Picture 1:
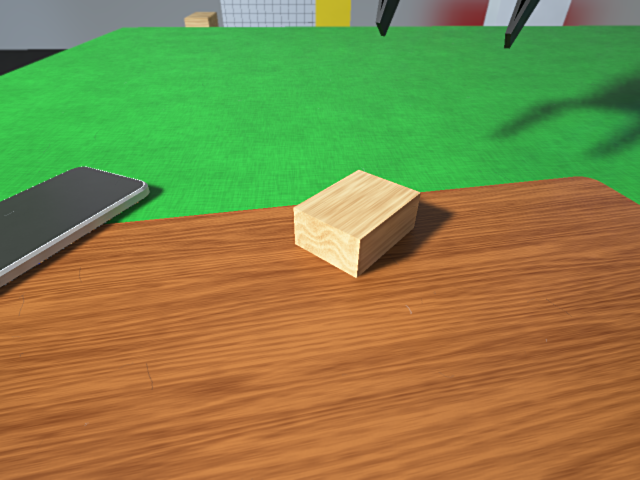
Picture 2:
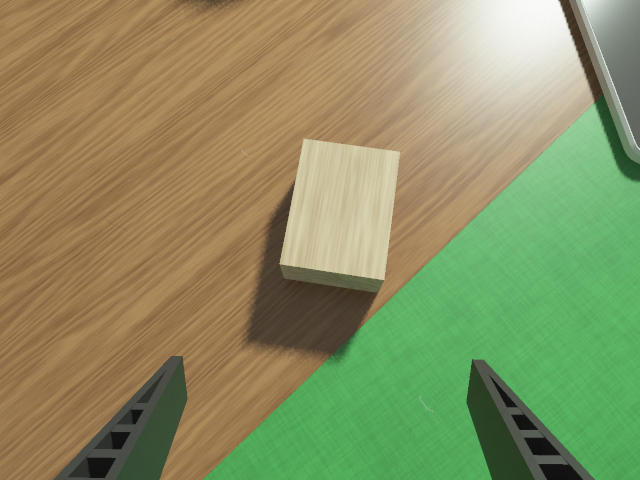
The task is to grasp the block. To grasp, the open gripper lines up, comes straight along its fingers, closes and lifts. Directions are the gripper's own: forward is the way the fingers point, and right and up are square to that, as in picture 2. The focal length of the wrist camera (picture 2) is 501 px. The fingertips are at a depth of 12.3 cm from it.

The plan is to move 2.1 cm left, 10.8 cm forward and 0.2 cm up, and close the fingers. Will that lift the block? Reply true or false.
false
